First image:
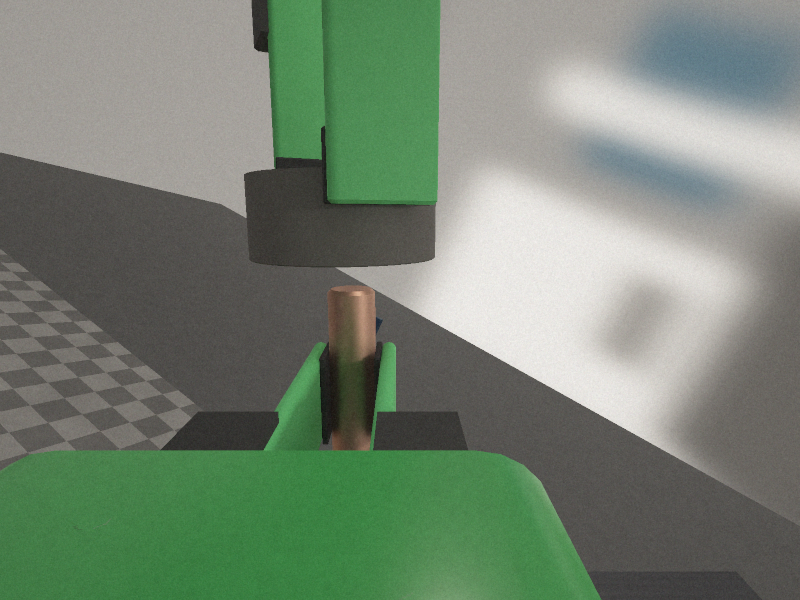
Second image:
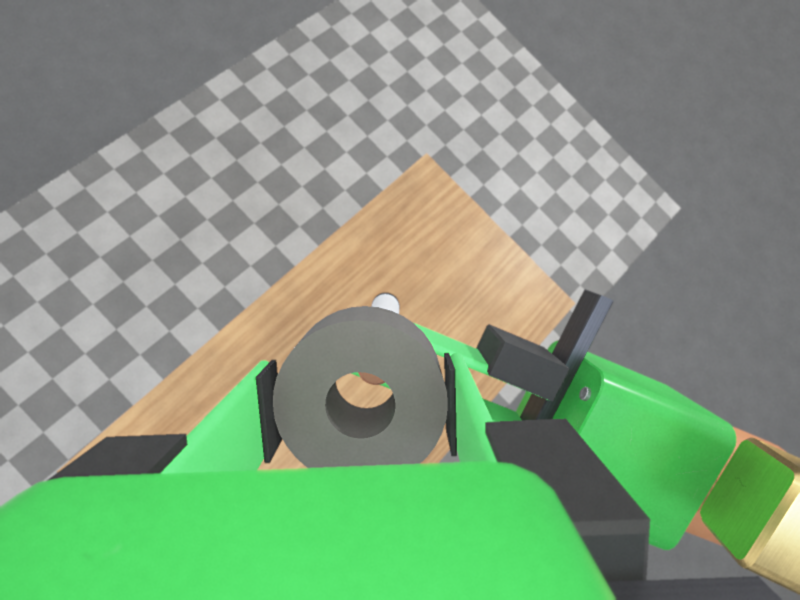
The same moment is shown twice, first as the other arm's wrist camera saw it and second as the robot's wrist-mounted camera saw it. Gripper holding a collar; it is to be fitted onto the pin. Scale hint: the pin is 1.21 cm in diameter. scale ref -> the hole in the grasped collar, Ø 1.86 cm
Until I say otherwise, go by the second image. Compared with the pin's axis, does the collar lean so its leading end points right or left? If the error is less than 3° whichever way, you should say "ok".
ok
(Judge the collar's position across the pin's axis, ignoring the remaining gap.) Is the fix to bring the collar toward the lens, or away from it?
Toward the lens, 1 mm.
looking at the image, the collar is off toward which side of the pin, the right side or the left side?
the left side
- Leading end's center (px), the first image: (344, 257)
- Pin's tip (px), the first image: (351, 288)
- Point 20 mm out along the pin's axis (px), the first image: (349, 208)
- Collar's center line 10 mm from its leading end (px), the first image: (343, 217)
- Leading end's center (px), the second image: (365, 379)
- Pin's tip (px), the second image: (375, 368)
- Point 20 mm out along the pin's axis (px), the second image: (371, 391)
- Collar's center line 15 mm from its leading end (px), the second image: (361, 398)
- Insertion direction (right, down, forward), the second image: [0.00, -0.18, 0.98]
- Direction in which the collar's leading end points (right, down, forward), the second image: [0.00, -0.18, 0.98]
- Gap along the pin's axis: 8 mm
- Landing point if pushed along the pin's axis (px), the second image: (367, 371)
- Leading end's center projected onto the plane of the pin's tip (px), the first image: (345, 287)
